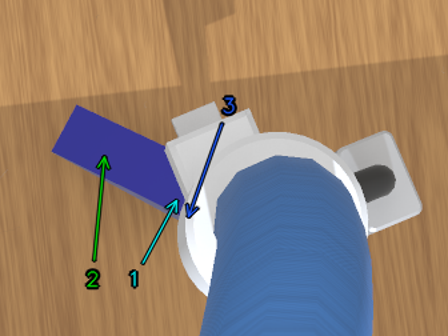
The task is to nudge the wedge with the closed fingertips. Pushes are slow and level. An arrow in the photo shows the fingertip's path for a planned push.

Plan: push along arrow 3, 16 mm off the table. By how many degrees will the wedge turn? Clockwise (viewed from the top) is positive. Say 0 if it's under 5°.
35
